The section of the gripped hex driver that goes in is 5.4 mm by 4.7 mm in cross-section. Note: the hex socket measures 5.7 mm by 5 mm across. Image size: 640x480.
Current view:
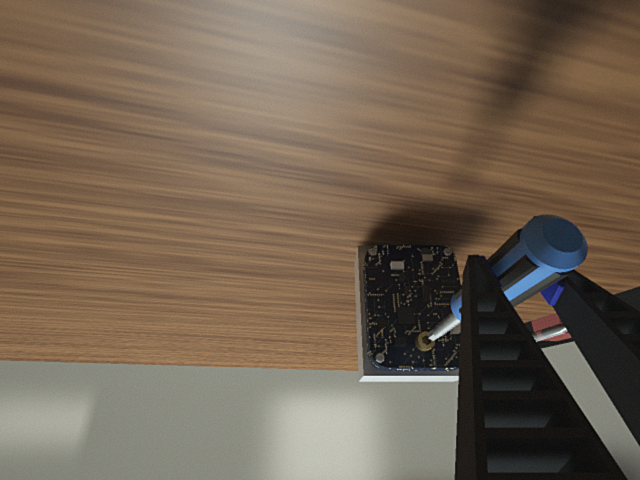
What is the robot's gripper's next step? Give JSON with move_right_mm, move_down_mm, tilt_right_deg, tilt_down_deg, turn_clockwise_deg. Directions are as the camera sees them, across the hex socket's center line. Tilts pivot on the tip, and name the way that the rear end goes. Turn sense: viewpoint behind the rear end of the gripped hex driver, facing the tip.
{"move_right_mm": -0.1, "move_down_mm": 0.1, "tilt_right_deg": 0, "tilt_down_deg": 0, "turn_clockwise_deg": 0}
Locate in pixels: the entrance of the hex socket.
[426, 340]
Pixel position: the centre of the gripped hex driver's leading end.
[432, 335]
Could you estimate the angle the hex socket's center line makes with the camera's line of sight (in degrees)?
19°
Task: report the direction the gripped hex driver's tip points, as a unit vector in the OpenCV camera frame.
[0.00, 0.44, 0.90]
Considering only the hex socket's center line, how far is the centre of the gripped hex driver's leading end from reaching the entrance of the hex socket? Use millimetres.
11.9 mm
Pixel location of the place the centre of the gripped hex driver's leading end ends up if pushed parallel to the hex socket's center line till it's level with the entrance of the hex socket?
[426, 340]
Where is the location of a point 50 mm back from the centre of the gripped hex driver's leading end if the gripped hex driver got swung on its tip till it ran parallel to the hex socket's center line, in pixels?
[465, 310]
